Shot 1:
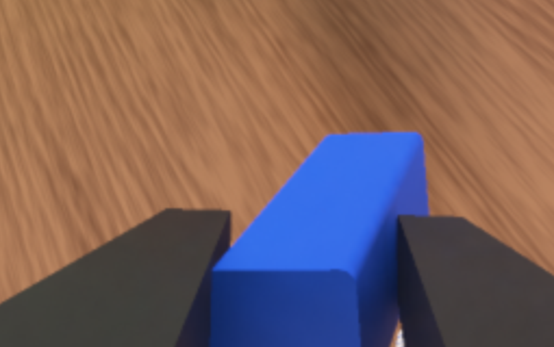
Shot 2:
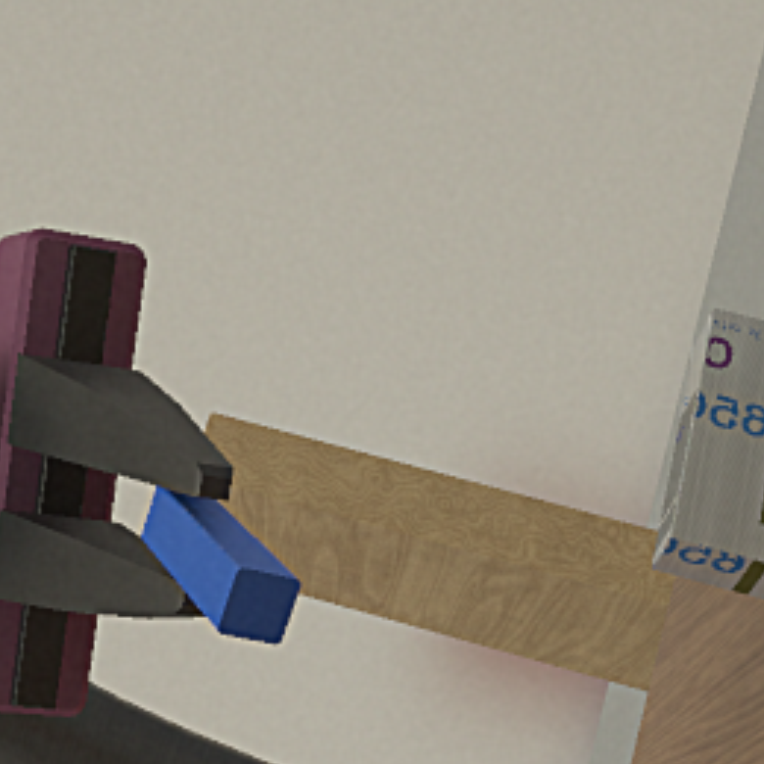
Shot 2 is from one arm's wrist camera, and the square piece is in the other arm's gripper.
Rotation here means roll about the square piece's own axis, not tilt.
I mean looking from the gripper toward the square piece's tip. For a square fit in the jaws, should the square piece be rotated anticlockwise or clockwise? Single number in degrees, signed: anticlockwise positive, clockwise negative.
-6
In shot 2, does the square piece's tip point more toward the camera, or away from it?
toward
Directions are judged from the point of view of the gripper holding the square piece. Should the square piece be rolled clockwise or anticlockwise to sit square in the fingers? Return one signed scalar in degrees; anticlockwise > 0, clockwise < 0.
-6
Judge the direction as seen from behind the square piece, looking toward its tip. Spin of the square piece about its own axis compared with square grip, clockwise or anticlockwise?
anticlockwise
